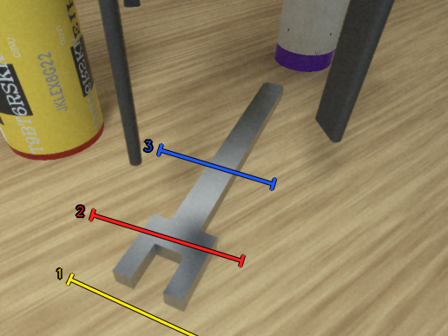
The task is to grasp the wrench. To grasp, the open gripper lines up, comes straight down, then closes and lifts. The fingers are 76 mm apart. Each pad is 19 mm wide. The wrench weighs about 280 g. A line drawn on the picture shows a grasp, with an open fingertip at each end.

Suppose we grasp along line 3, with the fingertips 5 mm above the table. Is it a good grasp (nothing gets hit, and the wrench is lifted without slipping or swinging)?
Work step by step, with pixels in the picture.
Open fingertips: (159, 150) and (273, 184)
Way in: clear.
The fingers overlap it by 5 mm from their tips.
Width at the pads: 16 mm
Once gripped, the pads press on it head-on.
Weight: about 280 g
Center of mass: (222, 170), 2 mm horizontally from the middle of where it's gripped
The pads can hold that.
Answer: Yes
